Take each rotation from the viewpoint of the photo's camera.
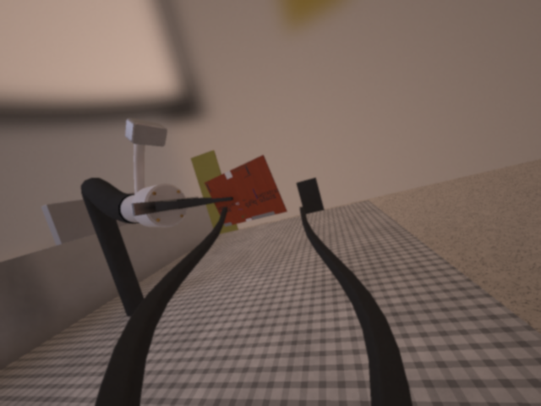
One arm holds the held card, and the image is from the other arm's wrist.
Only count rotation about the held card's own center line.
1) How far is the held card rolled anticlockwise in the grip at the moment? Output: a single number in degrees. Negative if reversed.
15.4
